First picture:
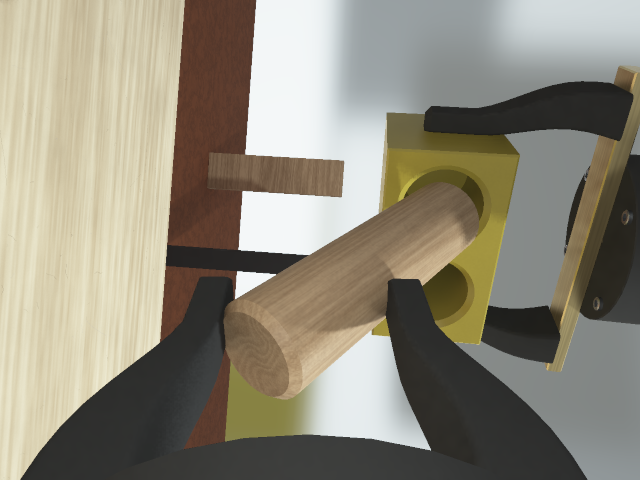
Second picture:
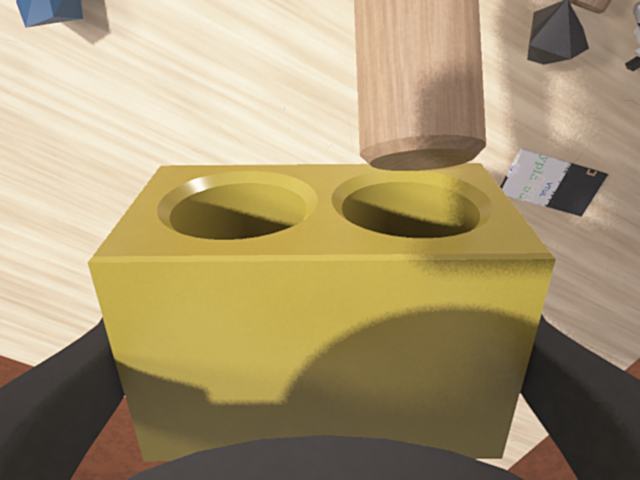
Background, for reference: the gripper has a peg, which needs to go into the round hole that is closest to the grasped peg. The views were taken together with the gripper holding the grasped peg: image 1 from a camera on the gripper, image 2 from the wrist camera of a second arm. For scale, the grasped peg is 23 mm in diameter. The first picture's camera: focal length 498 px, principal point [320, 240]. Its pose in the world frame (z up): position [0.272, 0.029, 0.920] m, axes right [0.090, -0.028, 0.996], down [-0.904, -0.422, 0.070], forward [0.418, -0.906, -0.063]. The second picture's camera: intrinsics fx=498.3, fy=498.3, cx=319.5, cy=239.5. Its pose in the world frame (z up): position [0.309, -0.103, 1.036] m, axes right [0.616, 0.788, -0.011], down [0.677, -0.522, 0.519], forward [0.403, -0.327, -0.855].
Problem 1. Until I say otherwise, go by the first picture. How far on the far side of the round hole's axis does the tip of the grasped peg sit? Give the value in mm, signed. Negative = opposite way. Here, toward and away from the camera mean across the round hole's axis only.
-1.4
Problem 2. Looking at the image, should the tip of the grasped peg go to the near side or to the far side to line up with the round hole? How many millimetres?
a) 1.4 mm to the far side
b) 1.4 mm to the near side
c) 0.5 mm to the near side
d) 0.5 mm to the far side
a
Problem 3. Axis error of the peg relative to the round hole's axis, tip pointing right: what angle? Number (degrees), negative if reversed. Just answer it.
31
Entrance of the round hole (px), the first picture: [443, 209]
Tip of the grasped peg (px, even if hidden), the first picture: [446, 215]
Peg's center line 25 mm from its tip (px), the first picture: [404, 245]
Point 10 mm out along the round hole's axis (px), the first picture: [446, 222]
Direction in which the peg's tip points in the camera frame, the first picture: [0.64, -0.37, 0.68]
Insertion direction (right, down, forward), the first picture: [0.11, -0.46, 0.88]
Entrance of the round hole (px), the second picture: [410, 199]
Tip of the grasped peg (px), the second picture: [421, 161]
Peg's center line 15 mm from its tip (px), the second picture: [418, 81]
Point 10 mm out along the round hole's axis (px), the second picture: [414, 150]
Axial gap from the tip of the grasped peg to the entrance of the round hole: 7.9 mm
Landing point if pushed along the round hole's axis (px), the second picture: [418, 199]
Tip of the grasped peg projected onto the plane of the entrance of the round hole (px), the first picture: [443, 205]
